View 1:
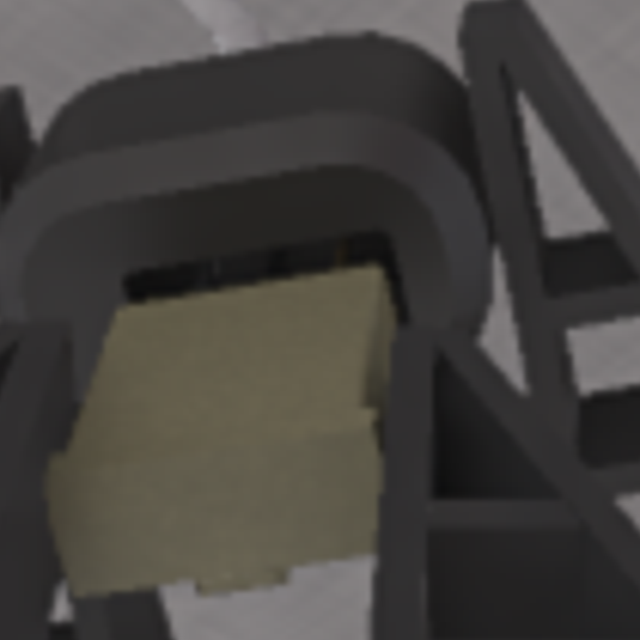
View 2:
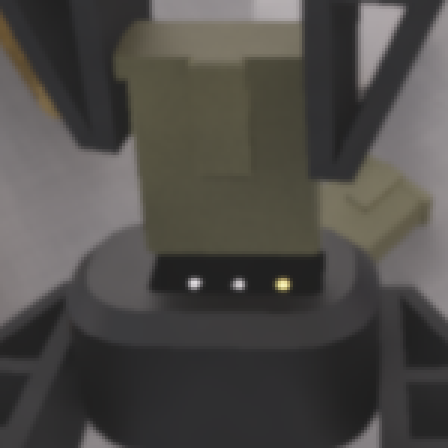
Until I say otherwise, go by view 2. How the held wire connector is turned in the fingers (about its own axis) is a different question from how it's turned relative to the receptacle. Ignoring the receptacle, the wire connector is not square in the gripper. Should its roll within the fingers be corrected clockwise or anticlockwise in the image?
Clockwise
